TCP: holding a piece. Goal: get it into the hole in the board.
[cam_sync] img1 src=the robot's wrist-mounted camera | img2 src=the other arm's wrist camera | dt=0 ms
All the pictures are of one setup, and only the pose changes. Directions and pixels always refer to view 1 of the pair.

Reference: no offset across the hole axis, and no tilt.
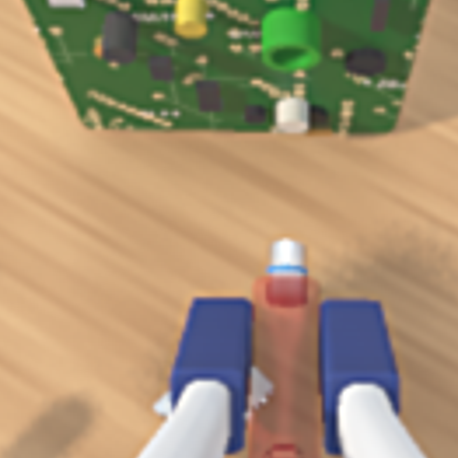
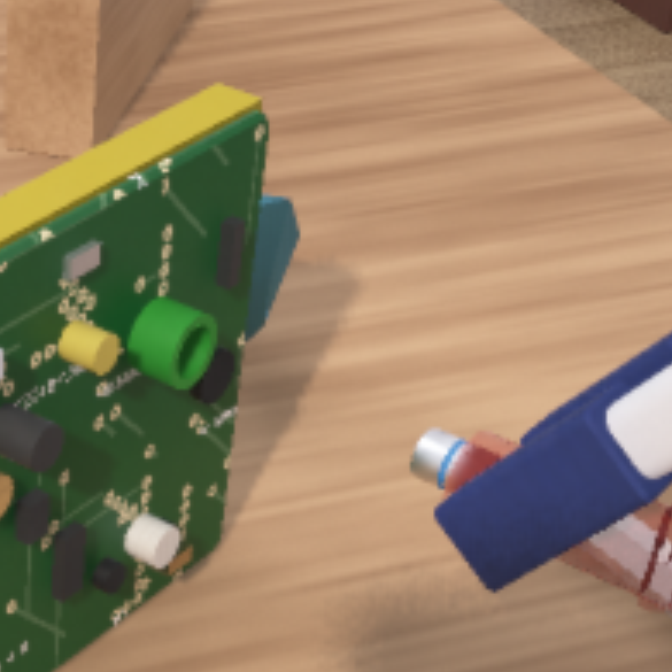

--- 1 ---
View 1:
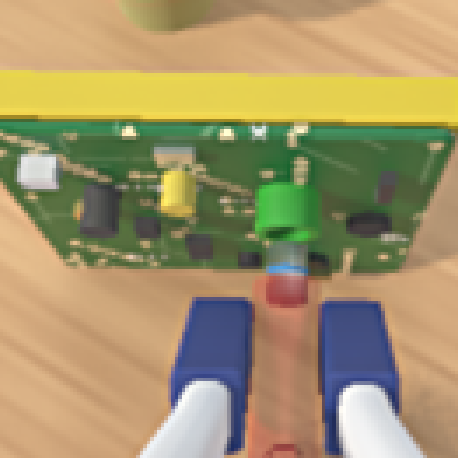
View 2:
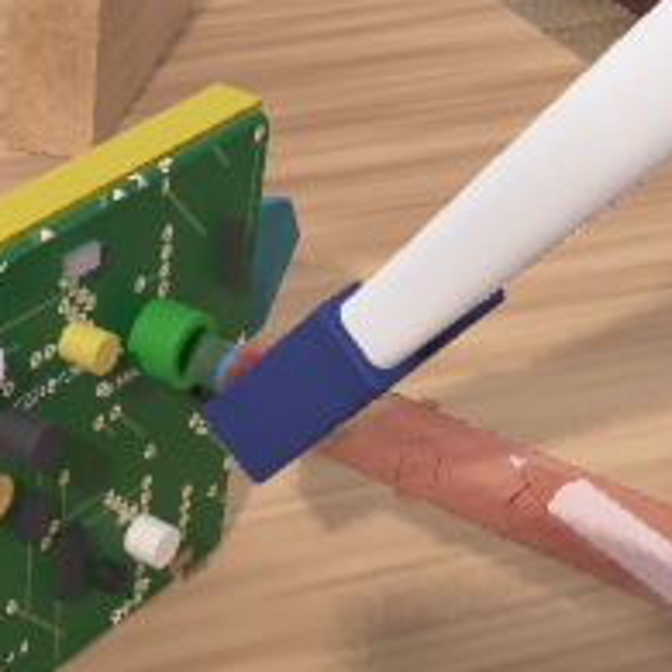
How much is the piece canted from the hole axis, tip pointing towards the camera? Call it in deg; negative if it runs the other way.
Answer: 0

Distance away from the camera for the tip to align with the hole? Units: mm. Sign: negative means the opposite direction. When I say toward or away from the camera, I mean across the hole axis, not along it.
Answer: -0.3

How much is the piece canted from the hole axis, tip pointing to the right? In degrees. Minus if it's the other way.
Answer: 0
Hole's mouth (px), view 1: [287, 234]
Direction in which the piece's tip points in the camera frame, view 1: [0.02, -0.91, 0.41]
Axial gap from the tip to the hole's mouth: 1.9 mm

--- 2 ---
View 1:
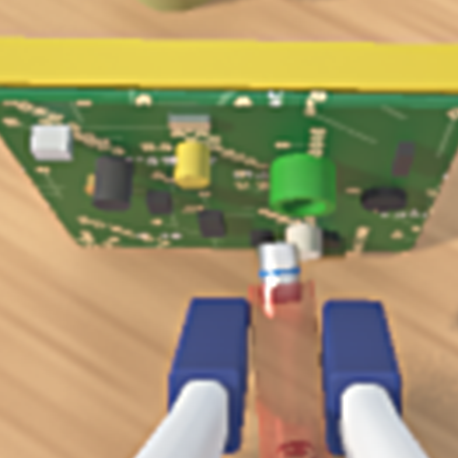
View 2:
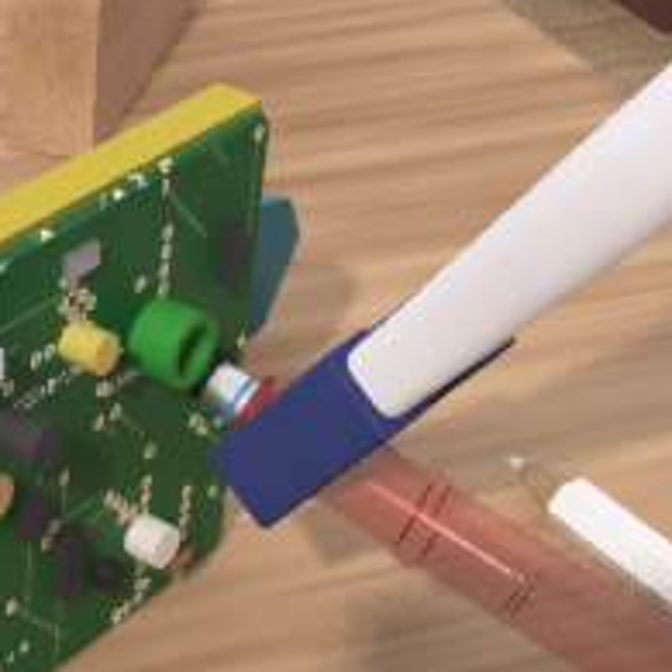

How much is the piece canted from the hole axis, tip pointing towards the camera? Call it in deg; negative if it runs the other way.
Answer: +15

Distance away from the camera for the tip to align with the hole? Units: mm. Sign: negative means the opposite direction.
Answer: -0.4

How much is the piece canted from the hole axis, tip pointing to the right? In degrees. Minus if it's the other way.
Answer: -6
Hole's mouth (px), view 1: [302, 207]
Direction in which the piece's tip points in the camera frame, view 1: [-0.09, -0.98, 0.15]
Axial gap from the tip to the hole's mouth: 5.9 mm

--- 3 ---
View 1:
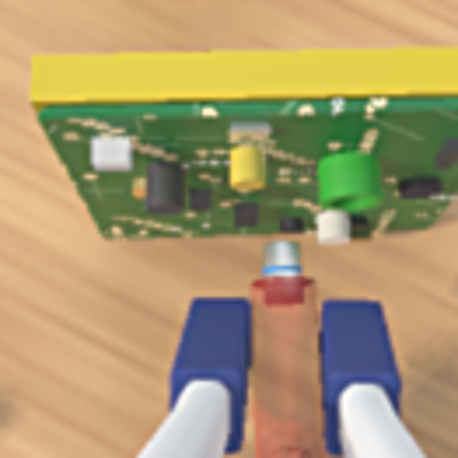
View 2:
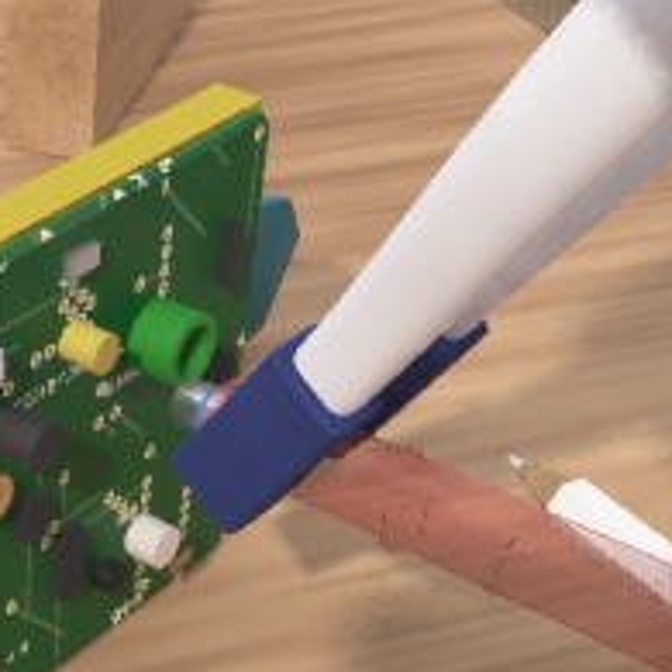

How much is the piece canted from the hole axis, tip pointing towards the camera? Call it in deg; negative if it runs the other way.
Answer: 0

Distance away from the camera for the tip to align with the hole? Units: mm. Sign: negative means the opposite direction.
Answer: +2.4

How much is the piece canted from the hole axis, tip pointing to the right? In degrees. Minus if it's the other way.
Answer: 0
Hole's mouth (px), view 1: [351, 203]
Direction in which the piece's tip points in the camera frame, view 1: [-0.04, -0.94, 0.35]
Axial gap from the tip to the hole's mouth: 6.9 mm
